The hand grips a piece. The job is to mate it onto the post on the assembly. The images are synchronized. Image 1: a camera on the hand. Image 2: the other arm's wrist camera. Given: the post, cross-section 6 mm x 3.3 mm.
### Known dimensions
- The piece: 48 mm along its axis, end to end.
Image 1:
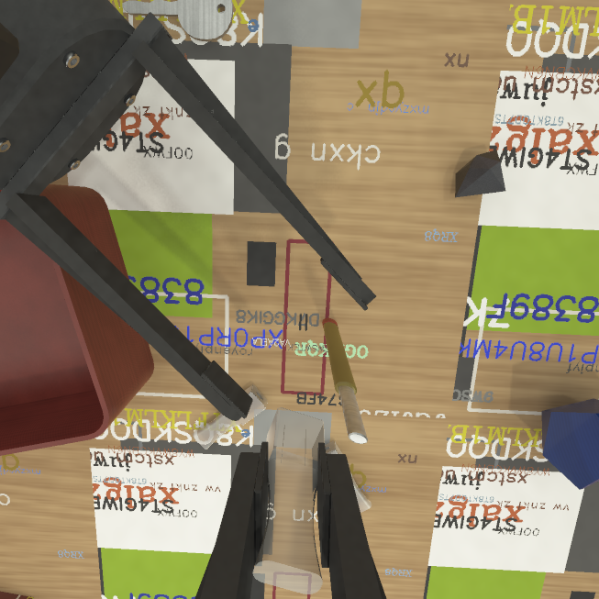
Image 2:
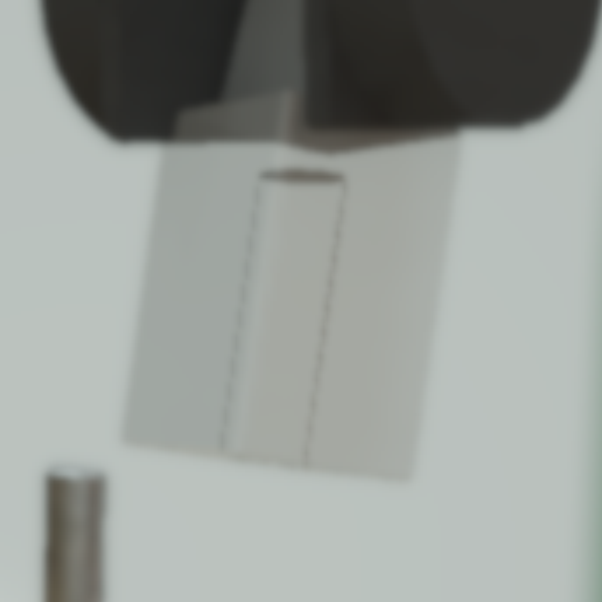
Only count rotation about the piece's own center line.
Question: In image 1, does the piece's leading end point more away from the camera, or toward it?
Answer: away
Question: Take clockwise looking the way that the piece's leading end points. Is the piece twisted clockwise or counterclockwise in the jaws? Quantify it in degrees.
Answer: 19 degrees clockwise
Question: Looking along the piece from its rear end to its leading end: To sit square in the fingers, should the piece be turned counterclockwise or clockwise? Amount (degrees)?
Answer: 19 degrees counterclockwise
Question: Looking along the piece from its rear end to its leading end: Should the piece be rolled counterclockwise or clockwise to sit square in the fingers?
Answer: counterclockwise
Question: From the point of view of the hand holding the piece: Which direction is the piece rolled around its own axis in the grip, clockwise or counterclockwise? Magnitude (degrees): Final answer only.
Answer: 19 degrees clockwise
